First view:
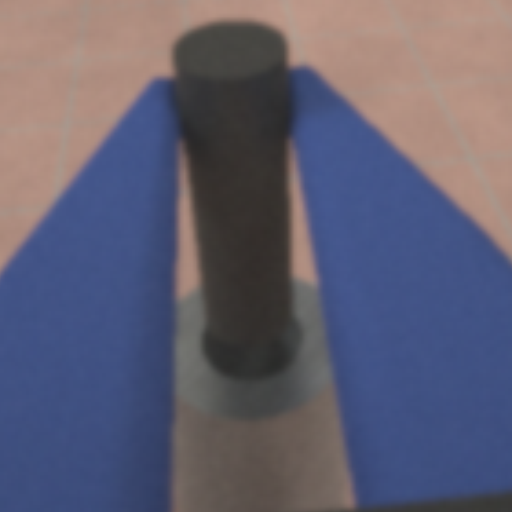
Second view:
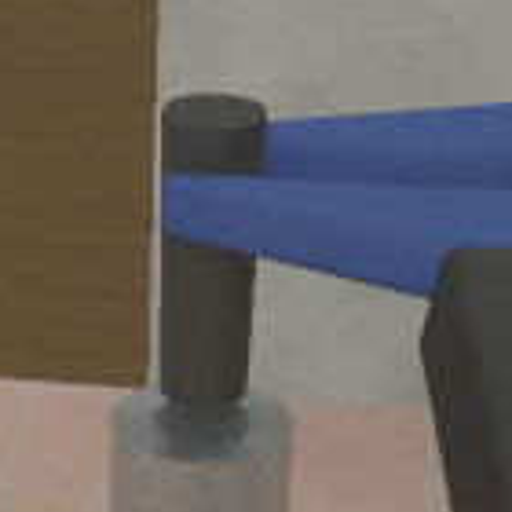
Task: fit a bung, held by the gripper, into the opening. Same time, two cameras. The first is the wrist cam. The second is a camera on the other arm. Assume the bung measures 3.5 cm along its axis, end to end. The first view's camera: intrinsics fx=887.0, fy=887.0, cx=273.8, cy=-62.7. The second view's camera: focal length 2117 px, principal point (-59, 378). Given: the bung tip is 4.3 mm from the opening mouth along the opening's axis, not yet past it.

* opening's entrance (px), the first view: (252, 337)
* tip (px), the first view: (248, 309)
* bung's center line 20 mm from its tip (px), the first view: (238, 167)
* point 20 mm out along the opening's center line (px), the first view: (242, 199)
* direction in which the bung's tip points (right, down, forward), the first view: [0.04, 0.92, 0.39]
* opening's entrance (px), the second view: (202, 419)
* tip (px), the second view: (203, 387)
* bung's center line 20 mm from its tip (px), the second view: (209, 231)
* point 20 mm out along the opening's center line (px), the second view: (208, 265)
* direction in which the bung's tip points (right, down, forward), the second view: [0.02, 0.89, 0.45]
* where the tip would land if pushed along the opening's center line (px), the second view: (201, 419)
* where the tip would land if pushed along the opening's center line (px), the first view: (250, 337)

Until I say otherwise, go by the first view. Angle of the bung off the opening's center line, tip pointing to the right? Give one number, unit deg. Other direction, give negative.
0
